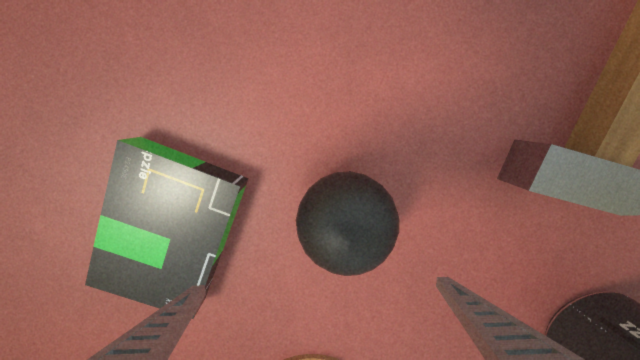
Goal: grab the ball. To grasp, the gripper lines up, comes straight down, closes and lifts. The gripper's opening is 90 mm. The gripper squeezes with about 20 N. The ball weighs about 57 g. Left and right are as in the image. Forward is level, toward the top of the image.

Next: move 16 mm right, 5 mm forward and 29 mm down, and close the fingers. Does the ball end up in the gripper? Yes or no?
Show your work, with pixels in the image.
Open fingertips: (260, 242) and (443, 236)
Their height above the table: 48 mm
Way in: clear.
The fingers overlap it by 9 mm from their tips.
They meet a corner or a slope.
That's too steep for friction to hold.
Answer: No
